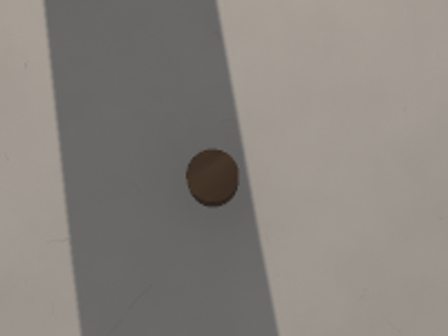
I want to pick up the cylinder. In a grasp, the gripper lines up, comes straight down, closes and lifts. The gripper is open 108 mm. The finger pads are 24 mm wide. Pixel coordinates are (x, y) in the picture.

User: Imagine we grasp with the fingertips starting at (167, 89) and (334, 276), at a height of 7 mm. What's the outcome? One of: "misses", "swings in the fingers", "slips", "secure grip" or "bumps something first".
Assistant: secure grip
